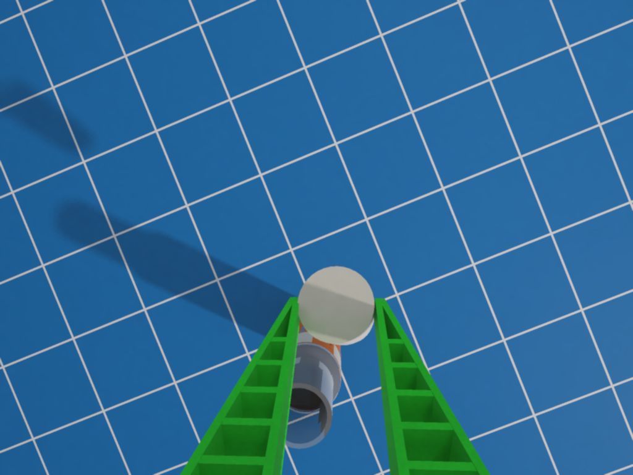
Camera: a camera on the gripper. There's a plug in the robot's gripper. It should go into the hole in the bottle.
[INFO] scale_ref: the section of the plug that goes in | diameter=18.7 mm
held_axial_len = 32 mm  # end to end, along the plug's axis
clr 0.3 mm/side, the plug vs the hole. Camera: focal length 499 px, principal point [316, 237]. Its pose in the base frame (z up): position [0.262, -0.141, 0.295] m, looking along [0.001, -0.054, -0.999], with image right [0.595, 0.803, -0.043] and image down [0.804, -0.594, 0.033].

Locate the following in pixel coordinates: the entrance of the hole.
[298, 415]
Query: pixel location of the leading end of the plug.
[348, 318]
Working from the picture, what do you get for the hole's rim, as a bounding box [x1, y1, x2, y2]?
[271, 388, 326, 443]
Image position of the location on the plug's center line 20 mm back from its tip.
[340, 310]
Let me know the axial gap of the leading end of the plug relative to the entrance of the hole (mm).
10.6
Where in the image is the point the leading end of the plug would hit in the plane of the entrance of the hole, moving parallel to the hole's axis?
[347, 311]
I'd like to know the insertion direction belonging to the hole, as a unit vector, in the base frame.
[0.00, 0.00, -1.00]
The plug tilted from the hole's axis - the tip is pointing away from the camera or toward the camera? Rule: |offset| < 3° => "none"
away
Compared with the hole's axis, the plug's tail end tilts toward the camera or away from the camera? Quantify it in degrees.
17° toward
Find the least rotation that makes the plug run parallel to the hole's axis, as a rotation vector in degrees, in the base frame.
[5, 18, 0]
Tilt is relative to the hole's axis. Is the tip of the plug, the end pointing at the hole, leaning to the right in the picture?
Yes
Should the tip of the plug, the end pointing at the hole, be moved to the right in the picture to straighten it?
No
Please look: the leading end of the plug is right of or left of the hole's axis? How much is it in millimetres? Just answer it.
12.8 mm right
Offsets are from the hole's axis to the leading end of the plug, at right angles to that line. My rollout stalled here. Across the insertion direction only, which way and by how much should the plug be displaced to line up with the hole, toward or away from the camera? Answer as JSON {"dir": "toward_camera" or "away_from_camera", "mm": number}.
{"dir": "away_from_camera", "mm": 37.3}
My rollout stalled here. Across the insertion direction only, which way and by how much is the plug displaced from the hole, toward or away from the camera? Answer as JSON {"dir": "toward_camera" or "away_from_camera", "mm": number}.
{"dir": "toward_camera", "mm": 37.3}
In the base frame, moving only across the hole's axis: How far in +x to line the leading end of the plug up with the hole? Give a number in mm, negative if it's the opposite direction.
+19.0
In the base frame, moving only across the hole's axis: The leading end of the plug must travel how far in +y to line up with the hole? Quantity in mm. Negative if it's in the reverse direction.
-34.6
